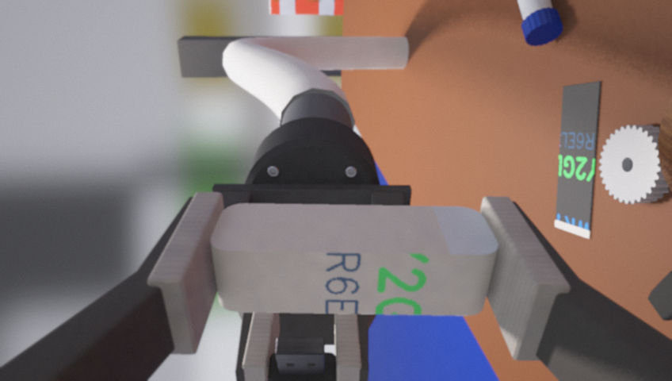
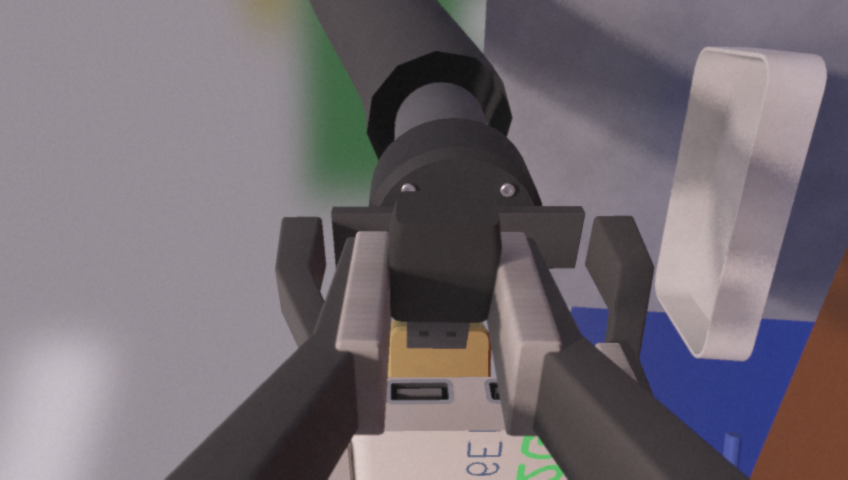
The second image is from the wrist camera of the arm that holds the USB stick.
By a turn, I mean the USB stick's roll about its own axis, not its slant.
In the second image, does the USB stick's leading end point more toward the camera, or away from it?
away
